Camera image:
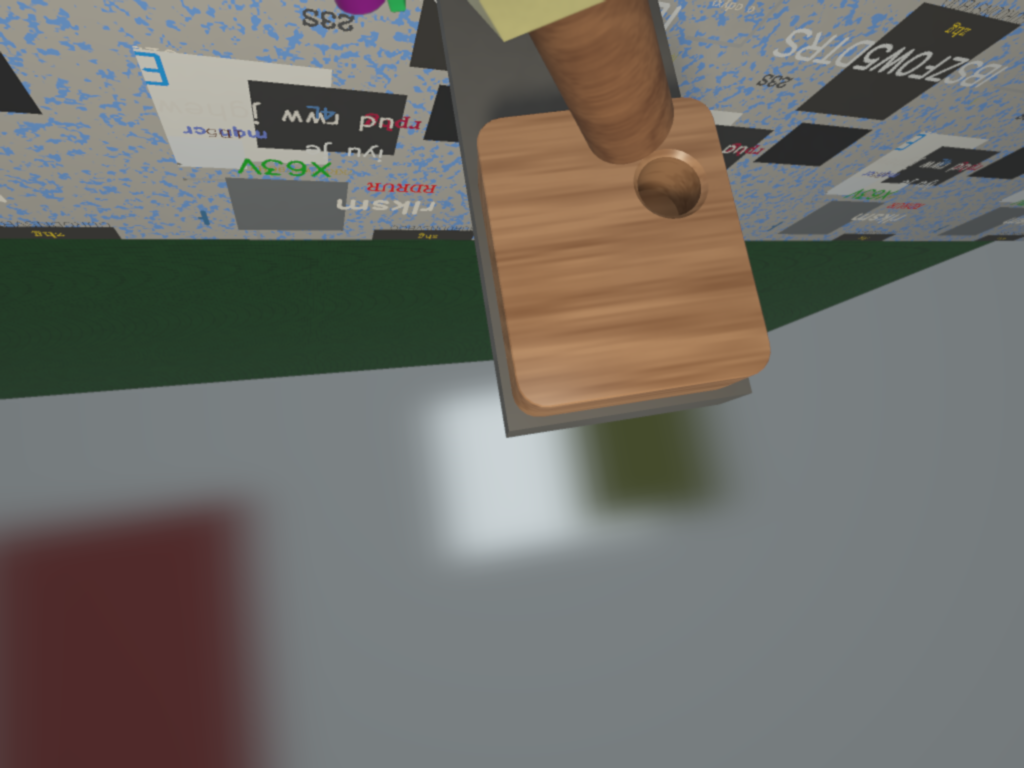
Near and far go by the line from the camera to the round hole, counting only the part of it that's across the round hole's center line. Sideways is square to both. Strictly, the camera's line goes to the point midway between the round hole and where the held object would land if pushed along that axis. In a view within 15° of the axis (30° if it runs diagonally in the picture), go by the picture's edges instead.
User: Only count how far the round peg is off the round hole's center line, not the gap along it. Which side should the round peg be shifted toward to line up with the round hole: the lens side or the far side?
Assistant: the far side
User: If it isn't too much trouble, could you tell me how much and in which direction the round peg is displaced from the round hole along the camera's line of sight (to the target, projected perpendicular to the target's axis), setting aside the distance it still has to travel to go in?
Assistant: 22.9 mm toward the camera
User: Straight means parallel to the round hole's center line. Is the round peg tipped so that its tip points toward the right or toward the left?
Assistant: Its tip points toward the right.
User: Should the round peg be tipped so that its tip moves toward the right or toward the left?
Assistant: Its tip should move toward the left.
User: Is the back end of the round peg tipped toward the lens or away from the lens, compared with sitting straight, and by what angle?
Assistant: Toward the lens, 14.7°
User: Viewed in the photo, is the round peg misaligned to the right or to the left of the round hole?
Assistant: Left
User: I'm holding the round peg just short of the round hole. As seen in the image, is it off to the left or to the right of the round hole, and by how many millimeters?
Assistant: To the left, 16.3 mm
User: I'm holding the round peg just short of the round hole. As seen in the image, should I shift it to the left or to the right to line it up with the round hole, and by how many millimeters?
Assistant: To the right, 16.3 mm
